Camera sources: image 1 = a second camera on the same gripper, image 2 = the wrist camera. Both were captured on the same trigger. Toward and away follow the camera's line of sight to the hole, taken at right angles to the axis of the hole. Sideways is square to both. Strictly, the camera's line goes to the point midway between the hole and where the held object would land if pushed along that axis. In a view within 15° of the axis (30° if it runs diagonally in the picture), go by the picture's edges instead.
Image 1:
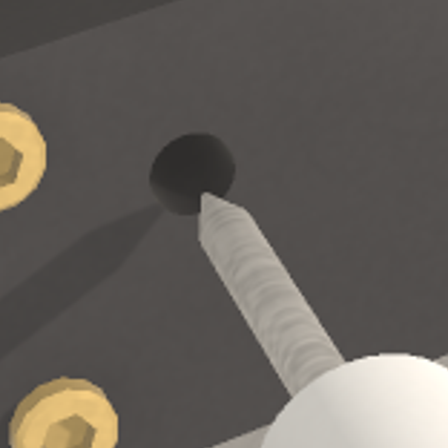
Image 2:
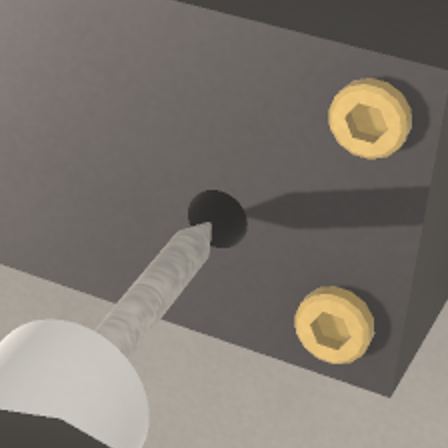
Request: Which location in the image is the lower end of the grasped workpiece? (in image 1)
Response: (205, 196)
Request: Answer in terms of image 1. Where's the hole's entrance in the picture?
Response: (192, 174)
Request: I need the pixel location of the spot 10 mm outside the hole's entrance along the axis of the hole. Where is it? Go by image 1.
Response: (241, 240)
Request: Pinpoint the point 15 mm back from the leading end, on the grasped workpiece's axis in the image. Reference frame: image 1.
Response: (274, 308)
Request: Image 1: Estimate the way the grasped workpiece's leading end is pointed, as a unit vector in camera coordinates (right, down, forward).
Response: [-0.38, -0.29, 0.88]
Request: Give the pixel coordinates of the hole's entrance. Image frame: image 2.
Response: (217, 219)
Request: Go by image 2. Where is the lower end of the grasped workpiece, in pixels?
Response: (209, 224)
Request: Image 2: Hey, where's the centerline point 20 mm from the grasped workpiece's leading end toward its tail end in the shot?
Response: (127, 324)
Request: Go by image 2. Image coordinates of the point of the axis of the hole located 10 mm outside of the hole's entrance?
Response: (175, 265)
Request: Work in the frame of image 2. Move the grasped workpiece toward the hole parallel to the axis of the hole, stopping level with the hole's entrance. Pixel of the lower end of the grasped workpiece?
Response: (218, 214)
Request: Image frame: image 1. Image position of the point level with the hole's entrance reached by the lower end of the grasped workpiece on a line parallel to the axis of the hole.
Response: (193, 181)
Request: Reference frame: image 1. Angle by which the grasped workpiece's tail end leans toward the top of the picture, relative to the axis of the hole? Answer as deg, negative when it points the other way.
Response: -1
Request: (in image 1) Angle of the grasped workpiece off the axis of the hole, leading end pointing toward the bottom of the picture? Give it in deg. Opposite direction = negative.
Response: -1
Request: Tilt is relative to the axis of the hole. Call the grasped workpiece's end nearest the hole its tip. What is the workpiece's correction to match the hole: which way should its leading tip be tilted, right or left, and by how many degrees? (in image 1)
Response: Left, 2 degrees
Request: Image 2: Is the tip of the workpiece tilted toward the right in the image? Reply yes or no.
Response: no
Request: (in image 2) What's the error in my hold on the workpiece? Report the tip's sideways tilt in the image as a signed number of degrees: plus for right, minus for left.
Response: -2°
